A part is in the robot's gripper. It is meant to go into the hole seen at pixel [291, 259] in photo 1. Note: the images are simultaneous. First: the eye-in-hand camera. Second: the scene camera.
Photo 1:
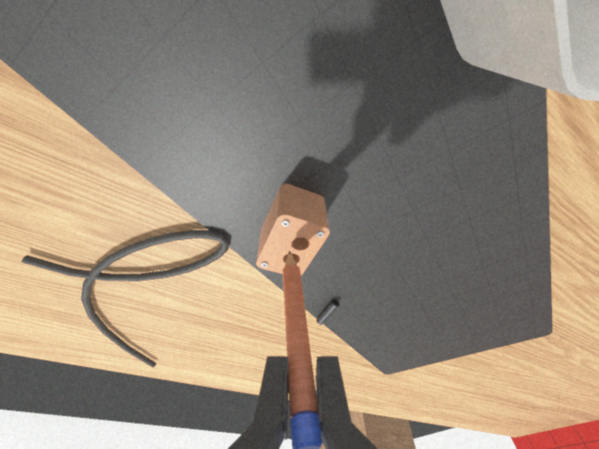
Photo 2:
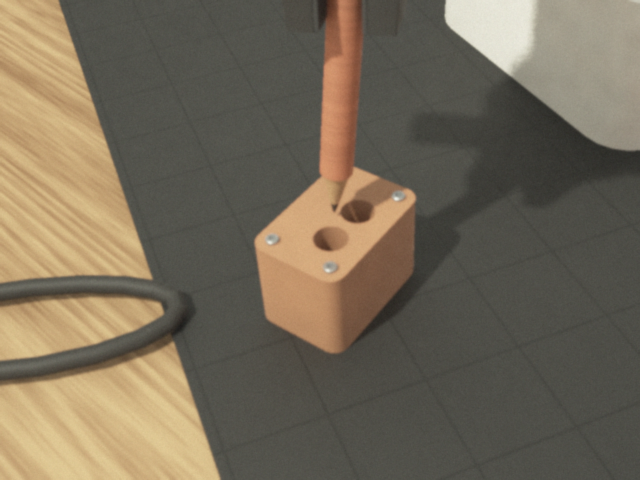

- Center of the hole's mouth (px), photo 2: (330, 238)
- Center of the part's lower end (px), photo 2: (334, 211)
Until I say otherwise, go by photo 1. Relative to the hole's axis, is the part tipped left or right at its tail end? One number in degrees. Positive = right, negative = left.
4.3
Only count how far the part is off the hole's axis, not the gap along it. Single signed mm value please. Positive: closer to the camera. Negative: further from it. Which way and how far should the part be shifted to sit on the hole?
-10.2
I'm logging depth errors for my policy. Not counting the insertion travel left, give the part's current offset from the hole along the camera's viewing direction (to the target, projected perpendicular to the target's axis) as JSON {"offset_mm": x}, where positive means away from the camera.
{"offset_mm": -10.2}
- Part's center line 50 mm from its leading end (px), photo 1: (296, 322)
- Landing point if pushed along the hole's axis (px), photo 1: (289, 248)
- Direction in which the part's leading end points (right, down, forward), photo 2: [-0.03, 0.74, 0.67]
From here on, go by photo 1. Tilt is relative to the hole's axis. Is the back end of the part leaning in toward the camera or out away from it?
toward
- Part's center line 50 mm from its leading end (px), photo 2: (341, 77)
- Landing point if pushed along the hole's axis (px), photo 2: (334, 217)
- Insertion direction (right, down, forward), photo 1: [-0.02, -0.65, 0.76]
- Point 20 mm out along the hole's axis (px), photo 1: (291, 283)
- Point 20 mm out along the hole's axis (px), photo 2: (327, 190)
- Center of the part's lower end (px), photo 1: (289, 251)
